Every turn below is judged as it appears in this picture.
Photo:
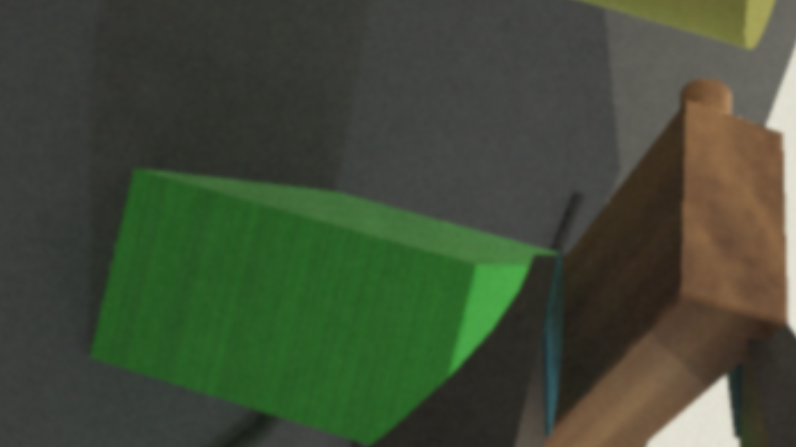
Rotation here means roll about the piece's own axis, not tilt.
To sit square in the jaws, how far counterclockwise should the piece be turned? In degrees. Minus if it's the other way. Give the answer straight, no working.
24
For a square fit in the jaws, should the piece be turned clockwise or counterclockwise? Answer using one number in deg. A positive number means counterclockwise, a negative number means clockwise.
24
